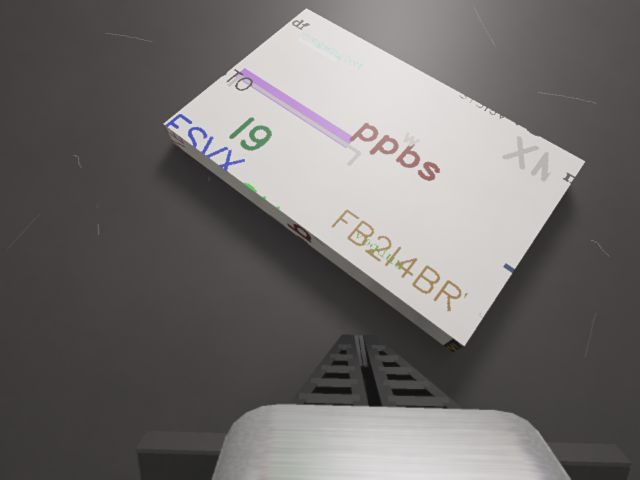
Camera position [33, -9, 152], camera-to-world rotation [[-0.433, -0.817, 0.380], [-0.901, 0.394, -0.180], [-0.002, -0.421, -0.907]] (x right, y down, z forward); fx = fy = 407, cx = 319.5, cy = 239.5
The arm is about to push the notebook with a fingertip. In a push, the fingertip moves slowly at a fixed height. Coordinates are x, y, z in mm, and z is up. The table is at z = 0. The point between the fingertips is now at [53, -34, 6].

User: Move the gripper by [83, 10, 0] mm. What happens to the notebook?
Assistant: It slides, and turns clockwise by about 10° (seen from above).

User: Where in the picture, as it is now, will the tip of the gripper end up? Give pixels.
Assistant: [246, 173]

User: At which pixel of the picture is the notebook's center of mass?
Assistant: [367, 151]
